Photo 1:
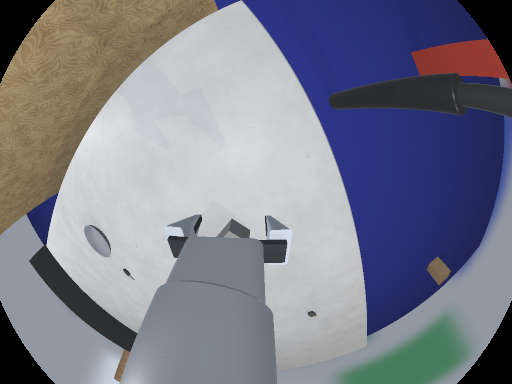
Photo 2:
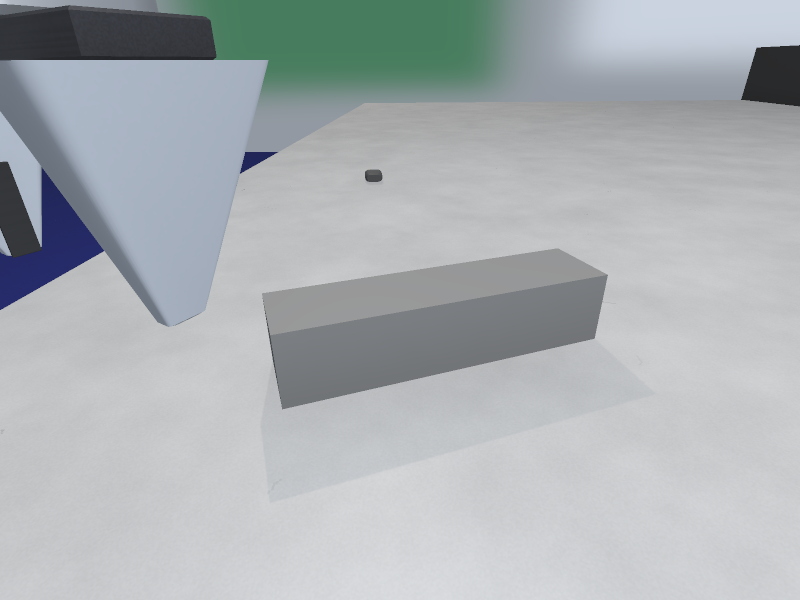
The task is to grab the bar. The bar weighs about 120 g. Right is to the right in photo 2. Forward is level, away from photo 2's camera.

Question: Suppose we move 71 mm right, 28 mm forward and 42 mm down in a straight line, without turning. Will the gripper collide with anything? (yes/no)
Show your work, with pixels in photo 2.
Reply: Path of the gripper's tip: (90, 280) to (394, 358)
Height above the table: 62 mm to 20 mm
After 66 mm, a finger hits the bar at (266, 316).
Answer: yes
